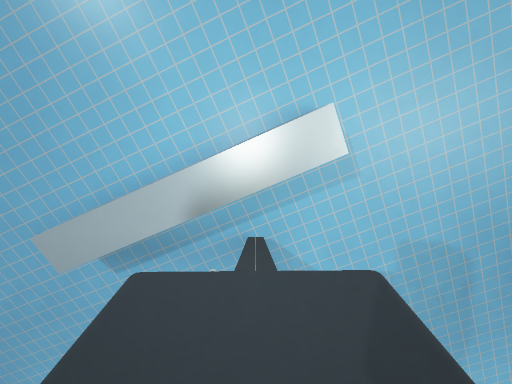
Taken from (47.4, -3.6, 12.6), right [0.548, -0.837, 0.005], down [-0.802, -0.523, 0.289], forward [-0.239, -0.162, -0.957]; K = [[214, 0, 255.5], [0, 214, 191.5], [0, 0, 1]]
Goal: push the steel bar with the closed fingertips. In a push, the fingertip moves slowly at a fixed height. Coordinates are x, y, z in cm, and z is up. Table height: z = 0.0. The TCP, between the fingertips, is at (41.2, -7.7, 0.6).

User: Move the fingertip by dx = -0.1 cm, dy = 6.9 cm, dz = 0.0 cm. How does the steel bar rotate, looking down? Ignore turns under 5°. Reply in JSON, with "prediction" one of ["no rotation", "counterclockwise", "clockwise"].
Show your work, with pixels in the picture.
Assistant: The push goes from (255, 248) to (157, 193).
In the picture, it goes mostly left.
The center of mass is at (187, 191).
The push's line passes below the center of mass.
Pushing left, below the center of mass, turns it clockwise.
Answer: {"prediction": "clockwise"}

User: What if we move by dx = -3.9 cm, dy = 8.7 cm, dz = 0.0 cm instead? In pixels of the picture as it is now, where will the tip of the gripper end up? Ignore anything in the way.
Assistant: (102, 227)
